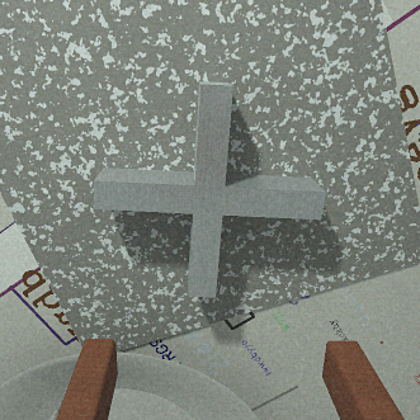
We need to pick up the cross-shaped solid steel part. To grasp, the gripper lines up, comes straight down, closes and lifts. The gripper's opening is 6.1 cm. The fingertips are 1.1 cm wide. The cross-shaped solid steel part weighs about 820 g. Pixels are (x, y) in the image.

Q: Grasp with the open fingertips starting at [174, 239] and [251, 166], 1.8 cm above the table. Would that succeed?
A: Yes
